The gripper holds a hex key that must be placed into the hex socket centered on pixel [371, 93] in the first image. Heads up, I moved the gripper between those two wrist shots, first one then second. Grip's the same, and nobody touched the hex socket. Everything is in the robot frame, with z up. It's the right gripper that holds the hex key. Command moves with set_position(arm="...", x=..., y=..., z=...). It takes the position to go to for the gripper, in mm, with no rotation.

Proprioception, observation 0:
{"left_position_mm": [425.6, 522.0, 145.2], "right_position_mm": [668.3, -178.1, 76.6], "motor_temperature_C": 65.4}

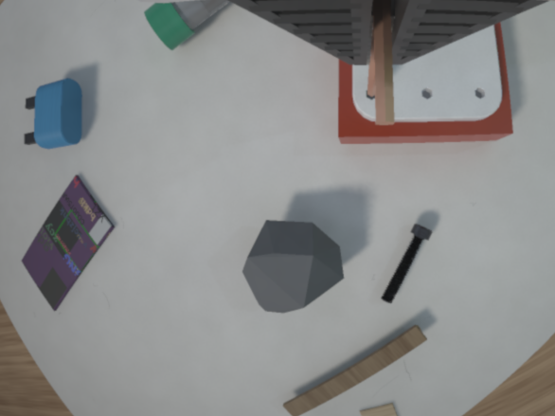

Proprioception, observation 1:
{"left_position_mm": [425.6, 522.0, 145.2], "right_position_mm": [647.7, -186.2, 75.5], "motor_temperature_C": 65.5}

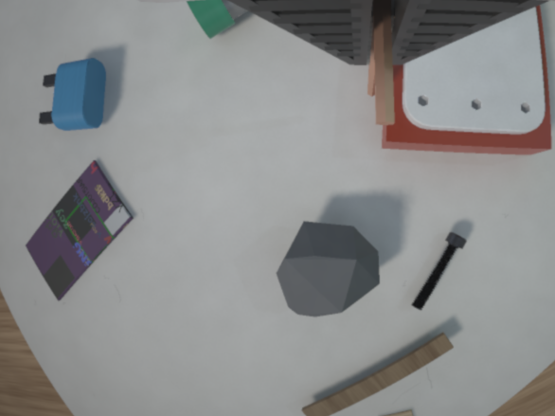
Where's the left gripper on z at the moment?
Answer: 145.2 mm
